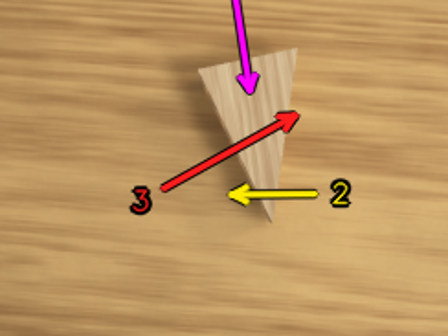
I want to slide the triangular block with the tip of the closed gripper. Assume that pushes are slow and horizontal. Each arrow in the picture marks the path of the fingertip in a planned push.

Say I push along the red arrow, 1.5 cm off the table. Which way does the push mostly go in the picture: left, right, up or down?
right

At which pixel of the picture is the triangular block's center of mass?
[254, 119]

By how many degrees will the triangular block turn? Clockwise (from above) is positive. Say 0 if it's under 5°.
-57
